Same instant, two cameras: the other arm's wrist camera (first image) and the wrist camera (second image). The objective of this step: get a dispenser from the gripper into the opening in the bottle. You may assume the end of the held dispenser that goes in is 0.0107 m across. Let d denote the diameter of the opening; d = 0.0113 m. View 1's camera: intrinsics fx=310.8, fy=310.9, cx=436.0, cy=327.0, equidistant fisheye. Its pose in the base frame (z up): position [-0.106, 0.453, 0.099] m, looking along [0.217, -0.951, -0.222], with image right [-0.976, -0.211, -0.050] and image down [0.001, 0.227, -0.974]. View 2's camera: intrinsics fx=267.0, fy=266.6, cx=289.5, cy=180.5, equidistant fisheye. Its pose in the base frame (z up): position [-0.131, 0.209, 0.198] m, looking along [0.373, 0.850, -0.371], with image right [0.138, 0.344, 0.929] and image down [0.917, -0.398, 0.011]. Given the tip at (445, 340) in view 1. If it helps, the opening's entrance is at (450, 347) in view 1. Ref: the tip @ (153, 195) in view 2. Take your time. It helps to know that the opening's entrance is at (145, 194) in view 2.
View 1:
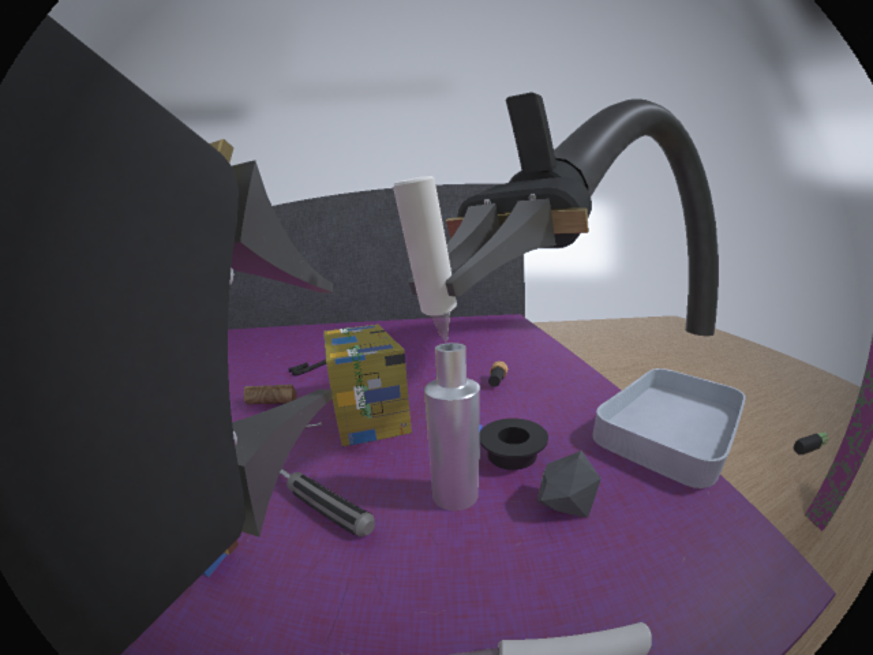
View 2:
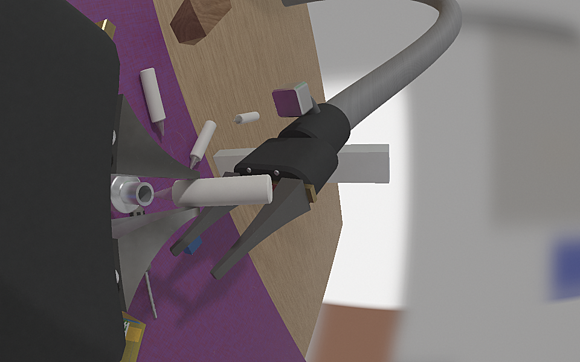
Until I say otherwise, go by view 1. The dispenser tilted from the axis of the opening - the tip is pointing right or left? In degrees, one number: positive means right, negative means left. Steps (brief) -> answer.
Tip at (445, 340)
50 mm back along its center line: (425, 241)
If it were straight, that would be at (440, 236)
The difference has a component of 14.0 px left
At about 2.25 px/mm, that's 14.0 / 2.25 = 6.2 mm
Its back end leans asin(6.2 / 50) = 7° that way, so its tip points right
Answer: 7

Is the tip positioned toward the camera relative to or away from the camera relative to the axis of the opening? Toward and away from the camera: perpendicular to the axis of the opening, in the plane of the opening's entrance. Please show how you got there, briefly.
View 1: tip at (445, 340), opening at (450, 347)
View 2: tip at (153, 195), opening at (145, 194)
Let g be the gap along the axis, d the offset away from view 1's camera, and s the offset to the right in view 1
s ≈ -2.3 mm
In view 1 it looks 3.5 mm out along the axis: 0.96 g + 0.29 d = 3.5
In view 2 it looks 5.4 mm out along the axis: 0.61 g - 0.61 d - 0.51 s = 5.4
Solving: g = 4.4 mm, d = -2.5 mm
Answer: Toward

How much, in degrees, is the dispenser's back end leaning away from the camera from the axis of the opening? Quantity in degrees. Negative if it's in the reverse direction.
-18
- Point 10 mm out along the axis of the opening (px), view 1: (449, 327)
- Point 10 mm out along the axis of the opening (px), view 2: (154, 194)
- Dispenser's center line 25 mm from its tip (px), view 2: (186, 193)
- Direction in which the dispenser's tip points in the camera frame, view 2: [-1.00, 0.06, 0.05]
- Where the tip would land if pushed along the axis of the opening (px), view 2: (149, 194)
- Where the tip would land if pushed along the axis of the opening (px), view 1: (445, 348)

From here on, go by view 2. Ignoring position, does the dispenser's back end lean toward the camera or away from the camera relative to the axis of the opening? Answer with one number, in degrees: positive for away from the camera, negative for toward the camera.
18

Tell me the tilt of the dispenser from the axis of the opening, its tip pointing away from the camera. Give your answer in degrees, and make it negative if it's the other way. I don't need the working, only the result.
-18

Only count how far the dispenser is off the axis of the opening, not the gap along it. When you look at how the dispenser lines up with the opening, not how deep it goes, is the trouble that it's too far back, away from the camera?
Yes

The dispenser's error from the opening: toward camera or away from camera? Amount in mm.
Away from camera, 3.4 mm.
